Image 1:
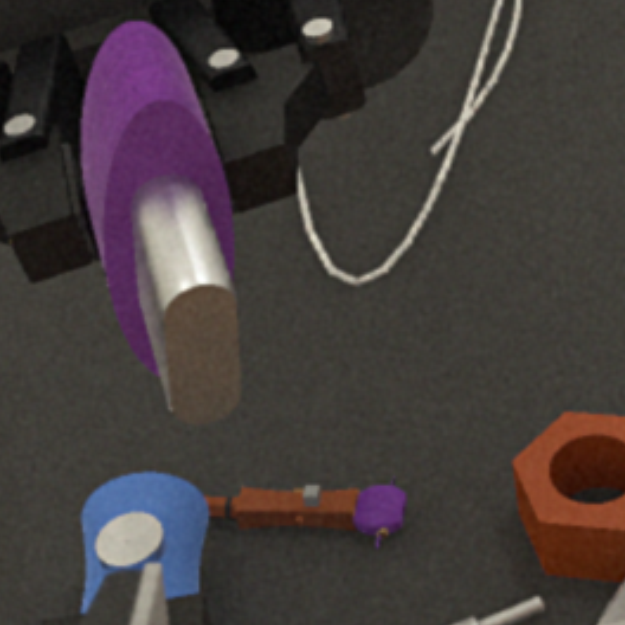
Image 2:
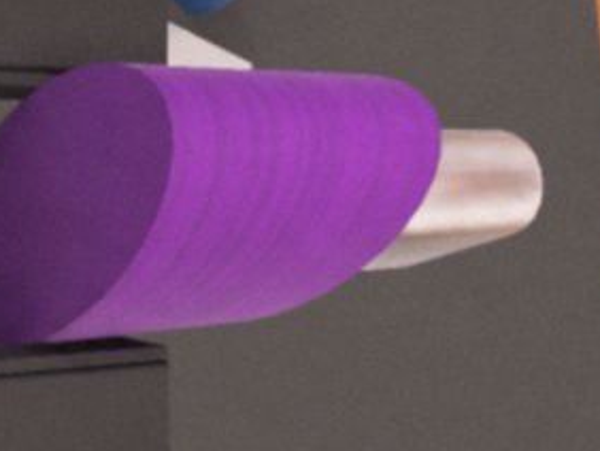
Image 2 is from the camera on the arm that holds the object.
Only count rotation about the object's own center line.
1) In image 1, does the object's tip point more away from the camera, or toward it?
toward
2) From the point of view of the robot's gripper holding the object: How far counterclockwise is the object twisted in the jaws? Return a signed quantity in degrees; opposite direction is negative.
12.3
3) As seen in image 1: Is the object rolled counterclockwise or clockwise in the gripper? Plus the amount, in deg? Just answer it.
12.3 degrees clockwise
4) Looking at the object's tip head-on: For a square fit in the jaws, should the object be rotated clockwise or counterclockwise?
counterclockwise
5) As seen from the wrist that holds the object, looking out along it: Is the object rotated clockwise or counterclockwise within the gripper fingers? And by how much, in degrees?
12.3 degrees counterclockwise
